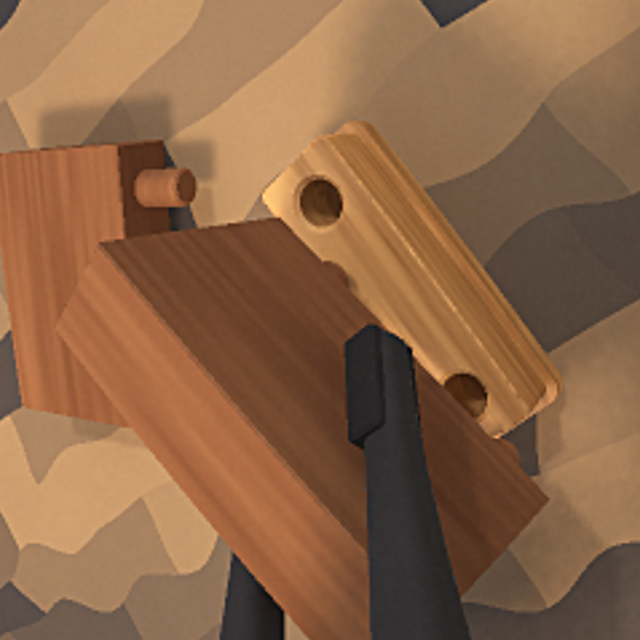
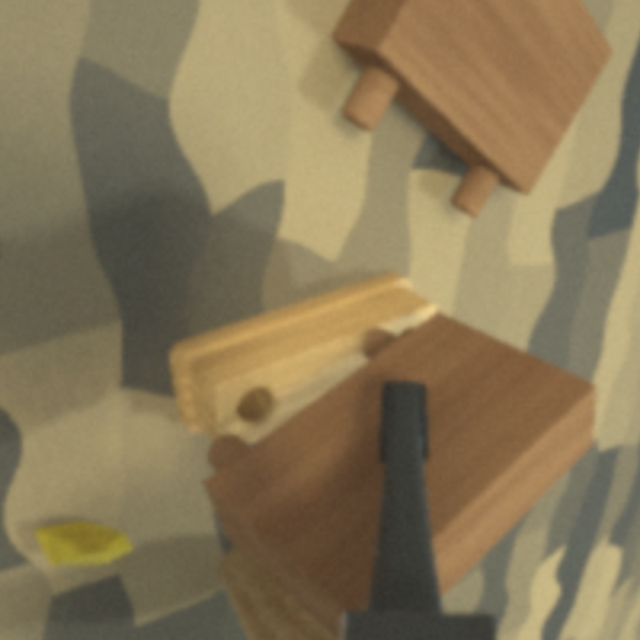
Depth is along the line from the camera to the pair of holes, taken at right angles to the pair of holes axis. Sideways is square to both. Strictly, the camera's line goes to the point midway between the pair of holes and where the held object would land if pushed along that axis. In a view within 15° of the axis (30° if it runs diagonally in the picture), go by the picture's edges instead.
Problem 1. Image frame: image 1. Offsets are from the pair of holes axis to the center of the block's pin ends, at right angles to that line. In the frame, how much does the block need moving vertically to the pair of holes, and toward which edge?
11 mm, toward the top edge
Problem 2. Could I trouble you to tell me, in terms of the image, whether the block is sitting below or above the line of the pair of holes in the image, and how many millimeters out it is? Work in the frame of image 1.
Below, 11 mm
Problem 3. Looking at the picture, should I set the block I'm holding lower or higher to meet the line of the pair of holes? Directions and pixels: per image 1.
higher
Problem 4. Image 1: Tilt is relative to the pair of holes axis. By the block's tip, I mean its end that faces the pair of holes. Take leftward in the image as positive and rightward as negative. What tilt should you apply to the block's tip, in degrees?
4°
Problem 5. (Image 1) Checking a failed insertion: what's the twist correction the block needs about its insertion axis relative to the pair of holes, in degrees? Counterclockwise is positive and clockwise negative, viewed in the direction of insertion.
-11°
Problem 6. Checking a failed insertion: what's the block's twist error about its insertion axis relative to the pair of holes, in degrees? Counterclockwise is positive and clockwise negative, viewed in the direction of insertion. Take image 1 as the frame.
11°
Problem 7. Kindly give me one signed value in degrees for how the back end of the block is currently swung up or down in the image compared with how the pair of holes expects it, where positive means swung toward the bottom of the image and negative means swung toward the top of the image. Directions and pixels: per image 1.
-3°
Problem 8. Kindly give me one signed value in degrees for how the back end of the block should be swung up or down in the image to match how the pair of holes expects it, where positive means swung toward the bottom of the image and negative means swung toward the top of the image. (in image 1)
+3°
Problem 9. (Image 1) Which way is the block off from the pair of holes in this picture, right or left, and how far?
Right, 7 mm
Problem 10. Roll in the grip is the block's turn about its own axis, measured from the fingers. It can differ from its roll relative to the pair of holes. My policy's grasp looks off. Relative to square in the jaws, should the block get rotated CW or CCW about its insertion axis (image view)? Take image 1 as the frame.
CW
